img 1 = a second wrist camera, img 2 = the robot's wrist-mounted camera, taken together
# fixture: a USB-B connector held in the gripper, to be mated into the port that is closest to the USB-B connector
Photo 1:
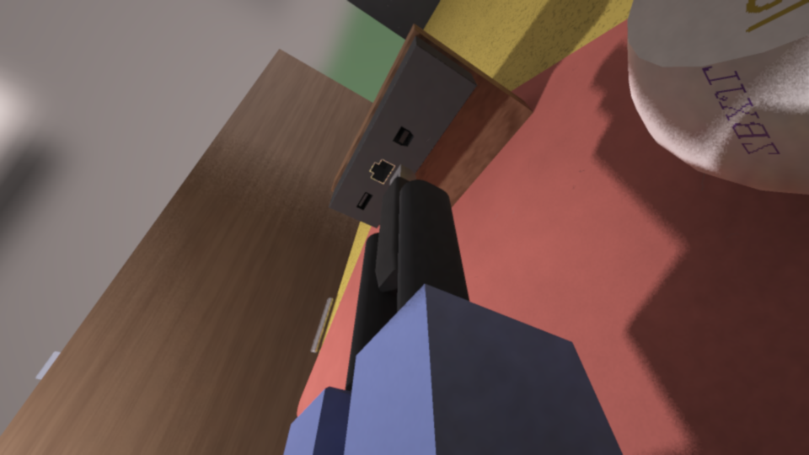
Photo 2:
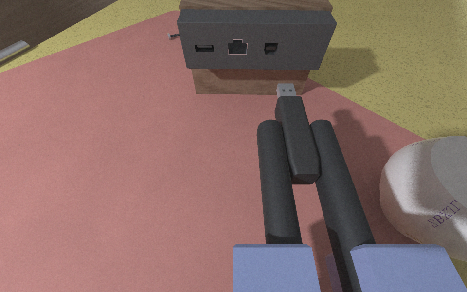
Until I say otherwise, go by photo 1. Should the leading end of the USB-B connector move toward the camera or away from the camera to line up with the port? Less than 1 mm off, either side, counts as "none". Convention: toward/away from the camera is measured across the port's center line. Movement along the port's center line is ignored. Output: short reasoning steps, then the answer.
Photo 1: leading end at (403, 176), port at (403, 137)
Photo 2: leading end at (283, 88), port at (270, 49)
Let g be the gap along the axis, d the offset away from photo 1's camera, and s the offset to the right in photo 1
s ≈ 0.4 mm
In photo 1 it looks 14.0 mm out along the axis: 0.42 g + 0.91 d = 14.0
In photo 2 it looks 3.5 mm across the axis (right is positive): -0.98 d + 0.2 s = 3.5
Solving: g = 40.9 mm, d = -3.5 mm
Answer: away
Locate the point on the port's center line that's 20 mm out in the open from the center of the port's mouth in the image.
(403, 157)
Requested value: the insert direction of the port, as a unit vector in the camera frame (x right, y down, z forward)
[0.01, -0.65, 0.76]
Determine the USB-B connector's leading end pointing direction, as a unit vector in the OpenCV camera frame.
[0.00, -0.64, 0.77]
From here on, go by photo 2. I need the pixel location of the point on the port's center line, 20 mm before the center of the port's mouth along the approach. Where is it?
(273, 67)
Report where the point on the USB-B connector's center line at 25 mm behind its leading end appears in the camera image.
(291, 124)
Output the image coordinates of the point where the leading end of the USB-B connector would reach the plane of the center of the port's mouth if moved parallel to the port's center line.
(276, 47)
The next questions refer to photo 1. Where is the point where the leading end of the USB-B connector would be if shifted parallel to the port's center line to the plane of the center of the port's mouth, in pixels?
(404, 130)
